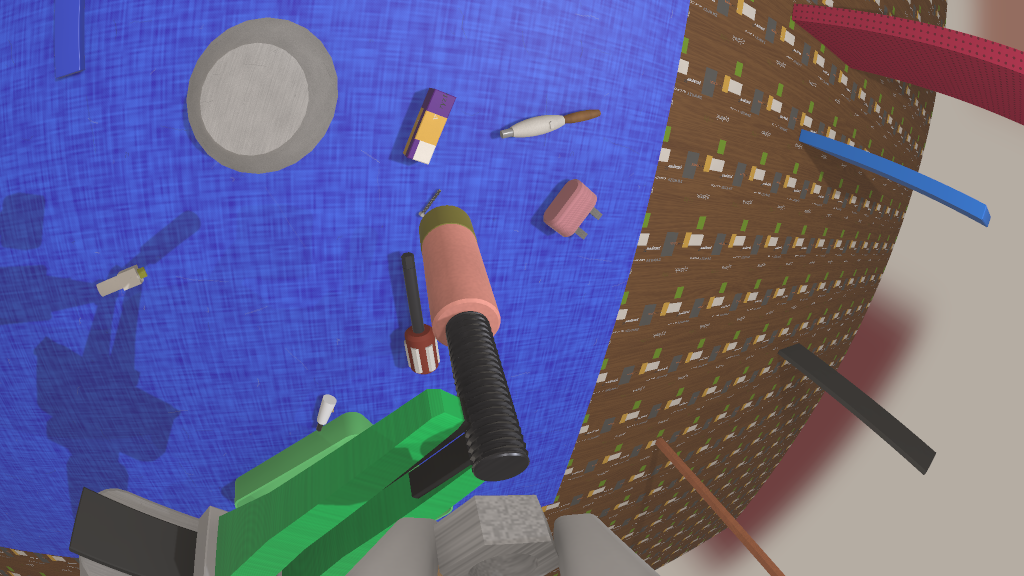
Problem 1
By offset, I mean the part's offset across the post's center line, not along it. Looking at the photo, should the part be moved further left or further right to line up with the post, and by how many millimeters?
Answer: Further right, 3.6 mm
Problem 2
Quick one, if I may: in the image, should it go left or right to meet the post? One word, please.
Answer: right
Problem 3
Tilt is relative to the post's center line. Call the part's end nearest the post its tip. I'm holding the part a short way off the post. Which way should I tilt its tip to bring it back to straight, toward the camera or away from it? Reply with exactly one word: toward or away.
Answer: toward
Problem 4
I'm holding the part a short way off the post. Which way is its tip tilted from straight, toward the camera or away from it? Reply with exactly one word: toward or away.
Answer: away
